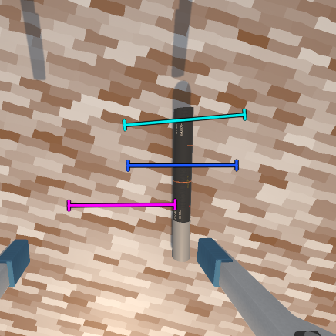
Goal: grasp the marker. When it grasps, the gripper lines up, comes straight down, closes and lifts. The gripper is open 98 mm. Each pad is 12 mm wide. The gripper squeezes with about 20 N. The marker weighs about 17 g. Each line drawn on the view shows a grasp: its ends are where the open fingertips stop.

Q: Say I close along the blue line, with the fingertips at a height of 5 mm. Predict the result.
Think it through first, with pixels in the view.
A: Open fingertips: (127, 165) and (236, 165)
Way in: clear.
The fingers overlap it by 11 mm from their tips.
Width at the pads: 16 mm
Once gripped, the pads press on it head-on.
Weight: about 17 g
Center of mass: (181, 188), 21 mm horizontally from the middle of where it's gripped
The pads can hold that.
Answer: It's held firmly, and lifts cleanly.
